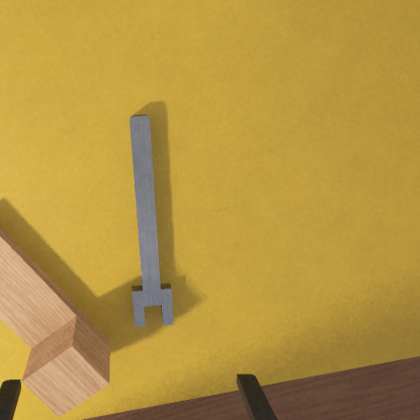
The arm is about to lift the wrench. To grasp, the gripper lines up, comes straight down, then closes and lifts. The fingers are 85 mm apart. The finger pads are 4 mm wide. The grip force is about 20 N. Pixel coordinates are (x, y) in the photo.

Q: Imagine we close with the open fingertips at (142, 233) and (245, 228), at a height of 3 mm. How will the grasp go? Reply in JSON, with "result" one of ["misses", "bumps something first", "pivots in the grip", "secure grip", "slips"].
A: {"result": "bumps something first"}
